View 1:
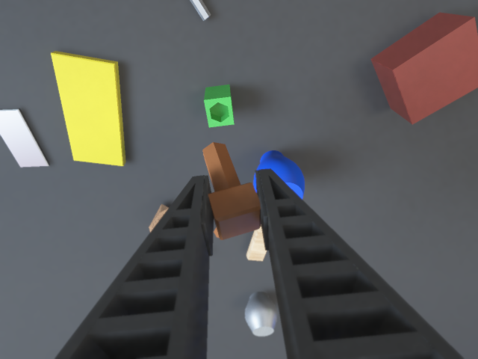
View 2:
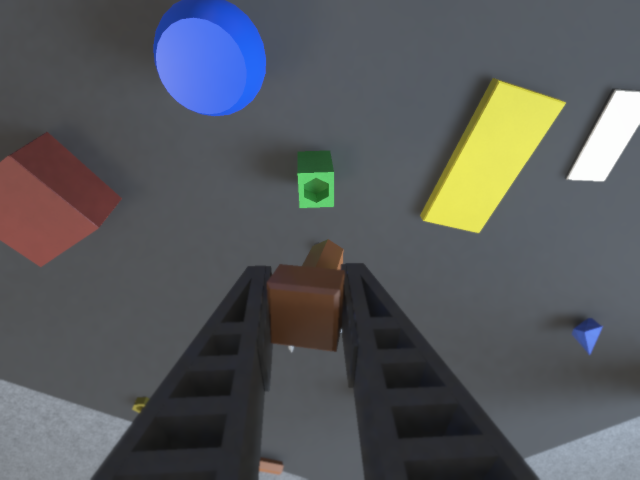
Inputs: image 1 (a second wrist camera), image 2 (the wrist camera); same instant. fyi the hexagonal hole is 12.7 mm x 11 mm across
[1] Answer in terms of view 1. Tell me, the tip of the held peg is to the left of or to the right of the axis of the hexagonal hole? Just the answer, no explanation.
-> Left
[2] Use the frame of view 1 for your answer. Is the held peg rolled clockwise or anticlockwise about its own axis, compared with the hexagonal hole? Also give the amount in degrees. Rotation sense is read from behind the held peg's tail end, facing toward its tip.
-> Clockwise, 1°
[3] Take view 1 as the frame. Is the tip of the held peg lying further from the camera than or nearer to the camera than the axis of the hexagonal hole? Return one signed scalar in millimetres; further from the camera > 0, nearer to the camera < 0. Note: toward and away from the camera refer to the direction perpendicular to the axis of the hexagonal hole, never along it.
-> 0.2
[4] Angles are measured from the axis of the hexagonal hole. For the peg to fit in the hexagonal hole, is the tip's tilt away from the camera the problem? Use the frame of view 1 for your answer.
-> No
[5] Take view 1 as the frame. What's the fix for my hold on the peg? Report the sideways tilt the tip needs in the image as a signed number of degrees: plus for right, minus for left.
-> 15°
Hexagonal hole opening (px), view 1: (219, 112)
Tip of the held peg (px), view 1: (214, 151)
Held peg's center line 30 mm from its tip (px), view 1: (233, 204)
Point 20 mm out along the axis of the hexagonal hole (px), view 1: (219, 127)
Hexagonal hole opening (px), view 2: (316, 190)
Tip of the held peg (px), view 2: (327, 255)
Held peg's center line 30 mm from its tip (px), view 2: (309, 299)
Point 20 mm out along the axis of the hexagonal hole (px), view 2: (318, 215)
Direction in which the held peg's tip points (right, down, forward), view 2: [0.17, -0.34, 0.92]
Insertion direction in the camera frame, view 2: [-0.05, -0.60, 0.80]
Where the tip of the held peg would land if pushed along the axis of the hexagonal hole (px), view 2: (320, 190)
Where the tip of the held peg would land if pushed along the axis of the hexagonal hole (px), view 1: (216, 112)
